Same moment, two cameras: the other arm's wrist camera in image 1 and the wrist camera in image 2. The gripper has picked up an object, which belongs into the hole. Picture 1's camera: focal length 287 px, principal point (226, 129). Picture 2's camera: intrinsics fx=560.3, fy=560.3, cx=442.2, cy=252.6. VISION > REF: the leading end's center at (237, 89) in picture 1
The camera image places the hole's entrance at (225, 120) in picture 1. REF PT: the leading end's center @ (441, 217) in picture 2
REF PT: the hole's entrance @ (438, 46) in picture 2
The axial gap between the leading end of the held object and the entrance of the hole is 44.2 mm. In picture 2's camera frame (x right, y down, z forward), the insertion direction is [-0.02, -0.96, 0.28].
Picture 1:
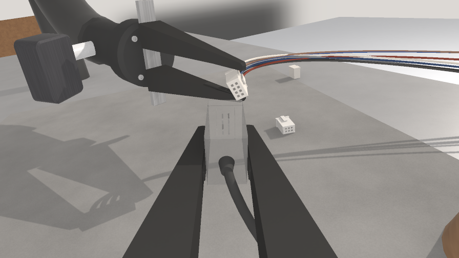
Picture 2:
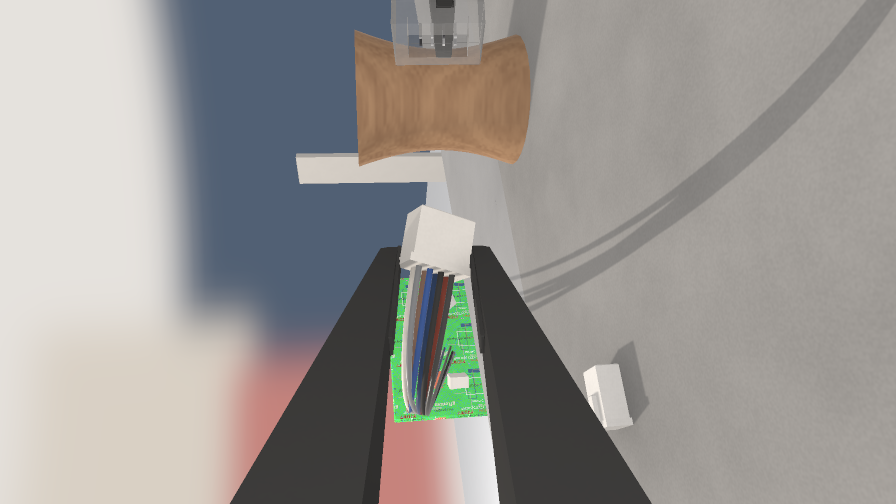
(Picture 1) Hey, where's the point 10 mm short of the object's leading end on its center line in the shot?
(236, 82)
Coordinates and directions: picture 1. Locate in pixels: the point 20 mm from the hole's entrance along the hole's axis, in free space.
(225, 105)
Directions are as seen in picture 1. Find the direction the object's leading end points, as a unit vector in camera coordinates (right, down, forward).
[0.03, 0.62, -0.79]
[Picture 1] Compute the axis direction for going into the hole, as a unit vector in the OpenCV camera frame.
[0.01, 0.48, -0.88]
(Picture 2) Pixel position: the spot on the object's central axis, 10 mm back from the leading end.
(435, 254)
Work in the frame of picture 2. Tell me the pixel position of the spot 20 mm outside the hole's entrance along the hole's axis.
(439, 114)
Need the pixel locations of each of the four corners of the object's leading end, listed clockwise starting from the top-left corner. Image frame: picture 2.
(407, 212), (422, 203), (475, 221), (459, 229)
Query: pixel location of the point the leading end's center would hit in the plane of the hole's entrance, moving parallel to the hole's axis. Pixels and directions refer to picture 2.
(438, 65)
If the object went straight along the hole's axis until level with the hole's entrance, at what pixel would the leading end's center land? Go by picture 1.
(241, 120)
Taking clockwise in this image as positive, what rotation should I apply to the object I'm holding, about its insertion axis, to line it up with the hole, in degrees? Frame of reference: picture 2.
-27°
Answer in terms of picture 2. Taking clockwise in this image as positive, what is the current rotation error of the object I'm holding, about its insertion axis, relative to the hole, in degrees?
+27°
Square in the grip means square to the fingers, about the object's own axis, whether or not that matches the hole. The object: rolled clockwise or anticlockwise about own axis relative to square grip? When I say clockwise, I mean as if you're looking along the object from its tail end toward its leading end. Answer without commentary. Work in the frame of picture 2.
clockwise
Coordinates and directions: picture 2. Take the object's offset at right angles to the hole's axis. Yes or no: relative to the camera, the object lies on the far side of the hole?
Yes
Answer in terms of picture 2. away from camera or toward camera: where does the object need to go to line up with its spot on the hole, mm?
toward camera, 8.1 mm
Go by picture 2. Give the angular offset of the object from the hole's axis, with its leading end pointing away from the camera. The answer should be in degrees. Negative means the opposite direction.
1
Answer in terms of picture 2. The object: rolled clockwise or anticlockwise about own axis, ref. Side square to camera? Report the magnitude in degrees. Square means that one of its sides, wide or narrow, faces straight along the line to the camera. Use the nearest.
clockwise, 24°
